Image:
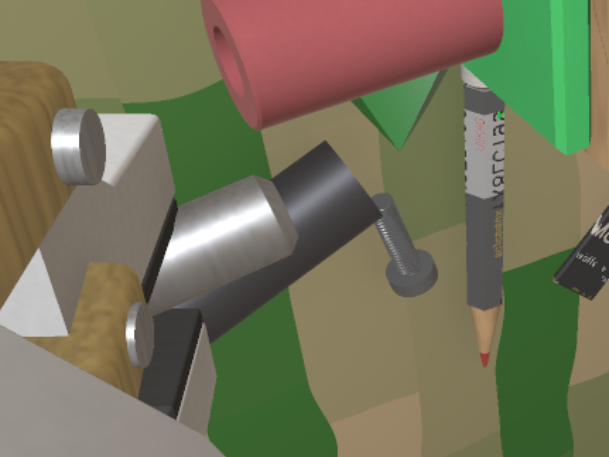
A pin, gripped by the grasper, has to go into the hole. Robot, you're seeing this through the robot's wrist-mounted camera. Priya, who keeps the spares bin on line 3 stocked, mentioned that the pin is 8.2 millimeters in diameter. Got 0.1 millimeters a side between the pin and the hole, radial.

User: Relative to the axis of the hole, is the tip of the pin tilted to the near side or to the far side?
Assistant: Near side

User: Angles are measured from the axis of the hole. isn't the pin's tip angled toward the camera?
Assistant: yes

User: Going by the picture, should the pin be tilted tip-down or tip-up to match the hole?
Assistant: tip-down

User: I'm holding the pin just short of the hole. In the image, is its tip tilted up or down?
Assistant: Up

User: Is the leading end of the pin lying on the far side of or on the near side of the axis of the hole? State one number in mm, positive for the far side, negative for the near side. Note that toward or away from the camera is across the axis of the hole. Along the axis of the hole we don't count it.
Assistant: -24.0

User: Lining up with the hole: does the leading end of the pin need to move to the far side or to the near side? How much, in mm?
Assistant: Far side, 24.0 mm

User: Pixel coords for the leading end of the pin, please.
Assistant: [285, 209]

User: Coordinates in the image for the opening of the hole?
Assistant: [228, 62]

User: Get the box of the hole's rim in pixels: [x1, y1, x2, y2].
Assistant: [213, 25, 244, 98]

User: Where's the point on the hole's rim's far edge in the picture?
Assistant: [223, 66]

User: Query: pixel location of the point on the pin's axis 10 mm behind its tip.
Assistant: [183, 253]

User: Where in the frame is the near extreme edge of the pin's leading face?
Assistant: [287, 211]

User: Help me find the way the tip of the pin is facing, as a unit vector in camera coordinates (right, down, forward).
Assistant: [0.87, -0.43, 0.25]

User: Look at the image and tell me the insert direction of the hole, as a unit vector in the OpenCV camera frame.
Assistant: [0.84, -0.38, 0.39]

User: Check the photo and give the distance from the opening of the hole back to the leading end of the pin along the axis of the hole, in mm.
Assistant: 4.4 mm

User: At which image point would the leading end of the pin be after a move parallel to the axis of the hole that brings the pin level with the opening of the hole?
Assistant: [328, 193]

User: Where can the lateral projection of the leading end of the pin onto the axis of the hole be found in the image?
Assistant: [190, 74]
